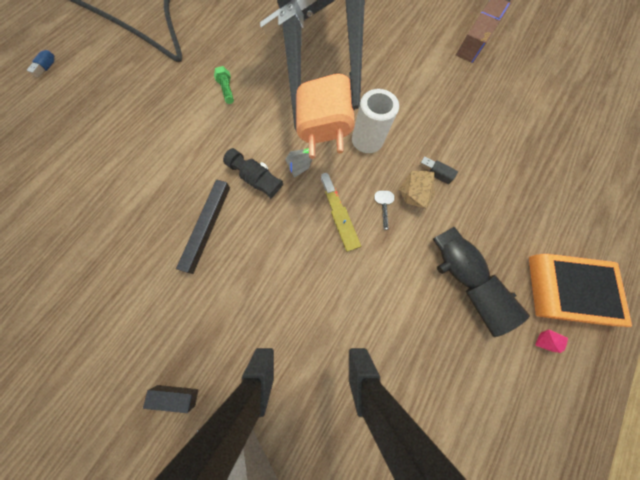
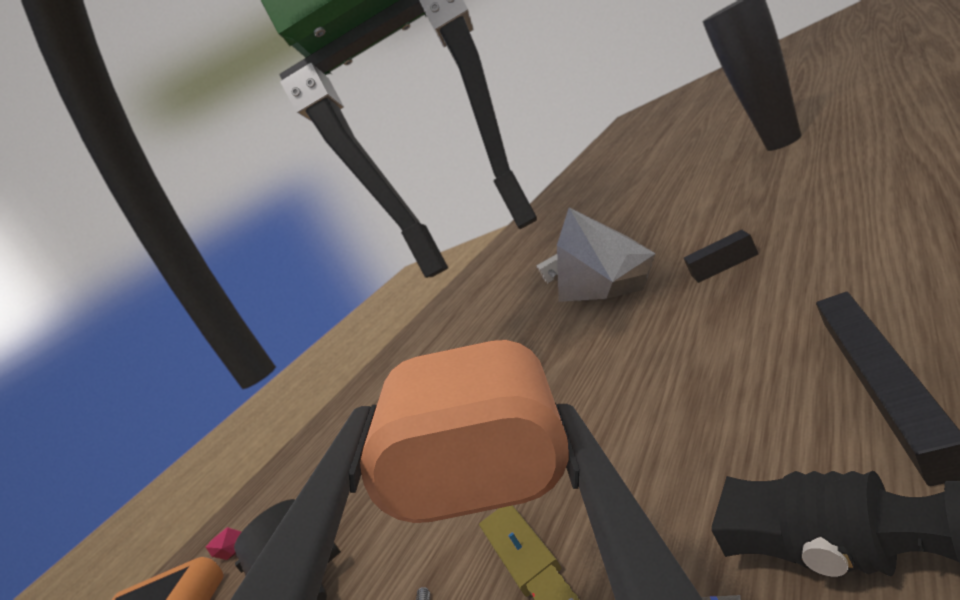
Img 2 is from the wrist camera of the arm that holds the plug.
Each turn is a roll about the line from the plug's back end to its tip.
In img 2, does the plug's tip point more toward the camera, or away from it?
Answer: Away
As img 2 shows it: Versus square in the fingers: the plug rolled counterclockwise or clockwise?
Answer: Counterclockwise
